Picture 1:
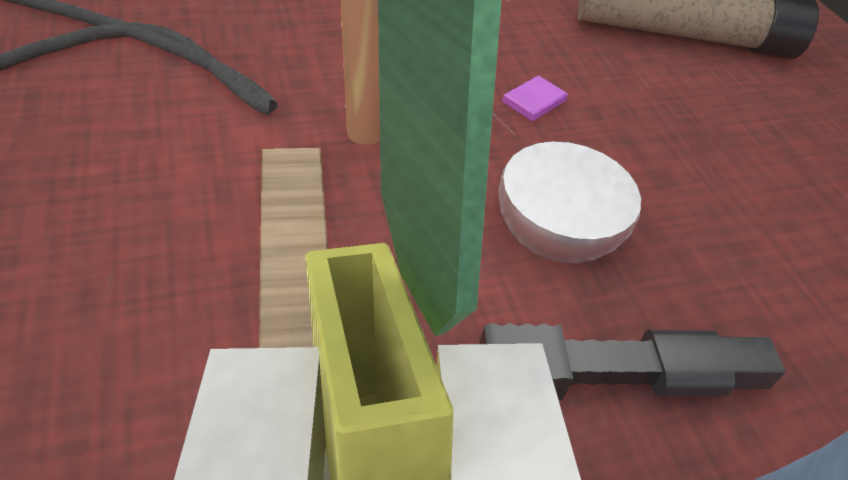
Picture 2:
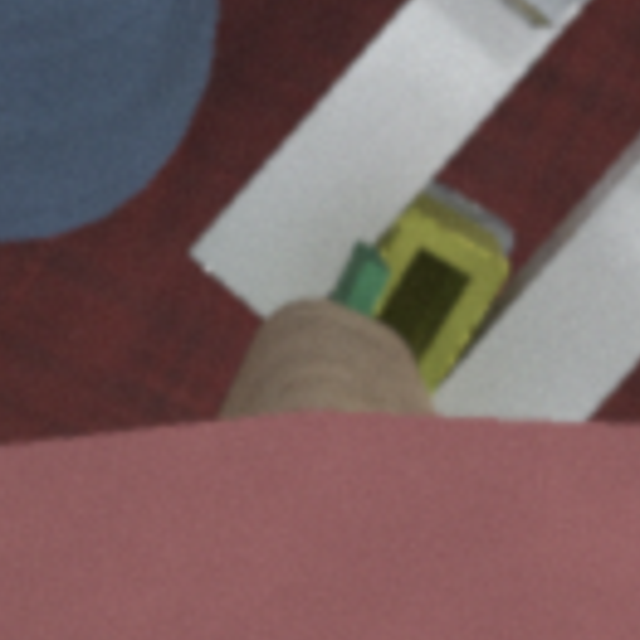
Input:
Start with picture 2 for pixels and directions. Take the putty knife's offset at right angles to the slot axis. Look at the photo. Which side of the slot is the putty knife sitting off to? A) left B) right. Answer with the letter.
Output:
A
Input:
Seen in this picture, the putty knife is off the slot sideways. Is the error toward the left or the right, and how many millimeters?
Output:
Toward the left, 5.4 mm
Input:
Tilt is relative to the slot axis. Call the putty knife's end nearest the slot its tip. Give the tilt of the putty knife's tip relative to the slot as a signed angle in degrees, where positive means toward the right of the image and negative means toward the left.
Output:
-2°
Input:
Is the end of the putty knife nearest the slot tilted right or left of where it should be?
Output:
left
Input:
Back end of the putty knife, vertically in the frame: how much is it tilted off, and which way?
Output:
3°, up
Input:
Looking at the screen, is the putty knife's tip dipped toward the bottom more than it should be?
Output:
Yes
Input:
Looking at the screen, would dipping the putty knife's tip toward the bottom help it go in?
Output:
No
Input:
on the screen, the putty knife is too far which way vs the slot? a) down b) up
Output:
b
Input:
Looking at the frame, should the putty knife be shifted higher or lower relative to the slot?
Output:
Lower
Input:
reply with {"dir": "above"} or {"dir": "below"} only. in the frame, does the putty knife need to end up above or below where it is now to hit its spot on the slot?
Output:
{"dir": "below"}
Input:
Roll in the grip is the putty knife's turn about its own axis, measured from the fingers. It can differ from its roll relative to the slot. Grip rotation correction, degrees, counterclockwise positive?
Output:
+27°
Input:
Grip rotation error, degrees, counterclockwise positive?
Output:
-27°
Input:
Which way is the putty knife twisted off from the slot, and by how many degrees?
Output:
Counterclockwise, 6°
